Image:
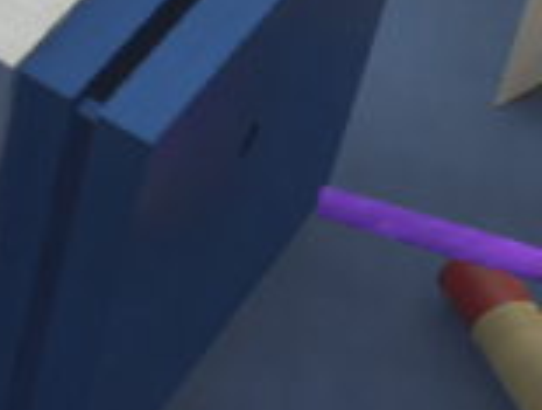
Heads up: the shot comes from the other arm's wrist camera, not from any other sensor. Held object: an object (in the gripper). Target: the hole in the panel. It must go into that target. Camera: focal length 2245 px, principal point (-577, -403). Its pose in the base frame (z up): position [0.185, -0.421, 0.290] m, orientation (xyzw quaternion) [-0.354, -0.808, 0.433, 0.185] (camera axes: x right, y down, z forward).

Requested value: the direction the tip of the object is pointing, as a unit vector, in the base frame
[0.19, -0.97, -0.14]

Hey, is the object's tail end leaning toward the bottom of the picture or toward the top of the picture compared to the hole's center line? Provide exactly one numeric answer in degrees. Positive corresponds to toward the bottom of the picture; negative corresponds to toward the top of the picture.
-13.6

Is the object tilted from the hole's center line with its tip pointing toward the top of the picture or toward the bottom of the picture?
down

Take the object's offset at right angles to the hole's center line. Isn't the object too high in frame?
No

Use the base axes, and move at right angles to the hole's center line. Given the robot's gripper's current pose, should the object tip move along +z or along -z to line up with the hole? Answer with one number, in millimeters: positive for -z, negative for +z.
-4.8

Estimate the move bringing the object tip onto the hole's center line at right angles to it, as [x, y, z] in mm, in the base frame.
[1.1, 0.0, 4.8]

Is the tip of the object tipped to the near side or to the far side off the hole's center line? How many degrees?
near side, 1.9°

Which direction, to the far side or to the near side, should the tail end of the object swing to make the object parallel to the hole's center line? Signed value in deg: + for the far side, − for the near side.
-1.9

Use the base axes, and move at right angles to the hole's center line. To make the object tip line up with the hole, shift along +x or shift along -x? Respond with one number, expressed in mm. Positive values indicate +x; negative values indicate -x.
1.1

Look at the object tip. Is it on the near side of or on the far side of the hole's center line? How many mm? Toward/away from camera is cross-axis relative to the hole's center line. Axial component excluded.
Hard to tell from this view: probably between 0.0 mm and 10.0 mm to the far side. I'd look again from closer, or from another side.
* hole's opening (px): (248, 141)
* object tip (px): (320, 201)
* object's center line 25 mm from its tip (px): (523, 261)
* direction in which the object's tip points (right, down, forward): [-0.84, -0.17, 0.52]
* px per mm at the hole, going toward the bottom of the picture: 7.4
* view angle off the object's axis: 82.9°
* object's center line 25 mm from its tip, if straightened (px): (507, 304)
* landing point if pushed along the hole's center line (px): (245, 160)
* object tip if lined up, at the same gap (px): (324, 182)
